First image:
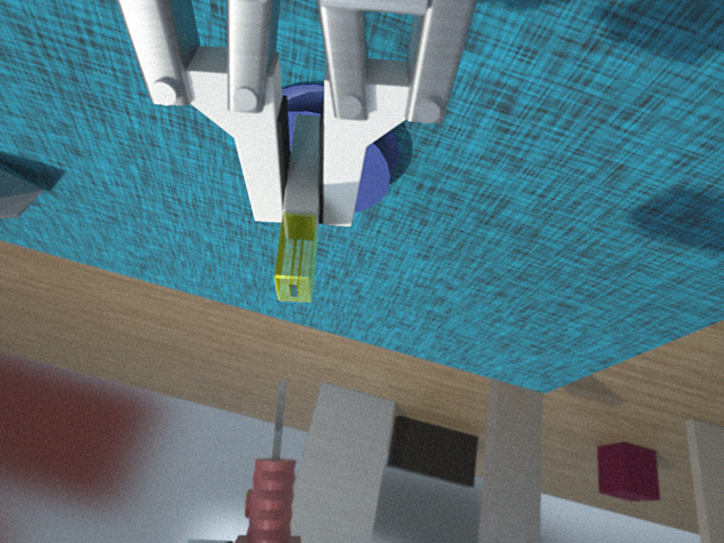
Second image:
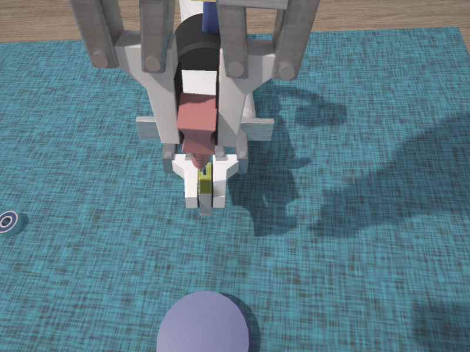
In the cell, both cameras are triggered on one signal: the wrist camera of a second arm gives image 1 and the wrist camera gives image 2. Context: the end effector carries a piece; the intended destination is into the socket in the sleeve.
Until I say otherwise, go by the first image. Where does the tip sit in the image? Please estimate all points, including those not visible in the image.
(283, 382)

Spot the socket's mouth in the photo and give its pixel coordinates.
(293, 290)

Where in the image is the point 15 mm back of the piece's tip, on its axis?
(276, 458)

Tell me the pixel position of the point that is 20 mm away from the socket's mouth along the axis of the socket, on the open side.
(283, 382)

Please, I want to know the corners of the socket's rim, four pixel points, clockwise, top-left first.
(289, 284), (296, 284), (298, 296), (290, 296)

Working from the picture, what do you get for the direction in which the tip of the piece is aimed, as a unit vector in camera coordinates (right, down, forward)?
[0.04, -0.94, 0.34]

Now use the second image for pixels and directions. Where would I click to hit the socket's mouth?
(204, 170)

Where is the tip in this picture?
(201, 166)

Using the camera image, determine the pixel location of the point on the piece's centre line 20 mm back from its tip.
(200, 148)

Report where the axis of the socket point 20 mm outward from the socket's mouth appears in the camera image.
(204, 149)

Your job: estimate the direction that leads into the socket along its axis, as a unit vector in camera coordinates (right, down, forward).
[-0.07, 0.52, 0.85]

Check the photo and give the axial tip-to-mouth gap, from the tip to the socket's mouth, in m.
0.018

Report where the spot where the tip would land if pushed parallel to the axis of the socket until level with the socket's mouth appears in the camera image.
(202, 184)

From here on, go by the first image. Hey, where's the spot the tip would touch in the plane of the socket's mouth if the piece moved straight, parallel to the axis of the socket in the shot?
(291, 307)

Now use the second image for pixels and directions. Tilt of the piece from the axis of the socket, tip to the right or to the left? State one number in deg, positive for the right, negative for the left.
1

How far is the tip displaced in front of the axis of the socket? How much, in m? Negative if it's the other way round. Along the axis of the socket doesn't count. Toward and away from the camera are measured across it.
0.009

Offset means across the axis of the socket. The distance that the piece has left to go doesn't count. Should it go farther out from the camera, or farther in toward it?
Farther out from the camera, 9 mm.

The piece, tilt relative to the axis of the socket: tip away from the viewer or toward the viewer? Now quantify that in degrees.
10° away

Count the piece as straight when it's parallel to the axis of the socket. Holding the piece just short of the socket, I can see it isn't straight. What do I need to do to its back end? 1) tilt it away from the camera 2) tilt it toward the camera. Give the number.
1

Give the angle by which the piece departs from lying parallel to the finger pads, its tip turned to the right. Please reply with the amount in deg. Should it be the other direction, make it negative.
-1
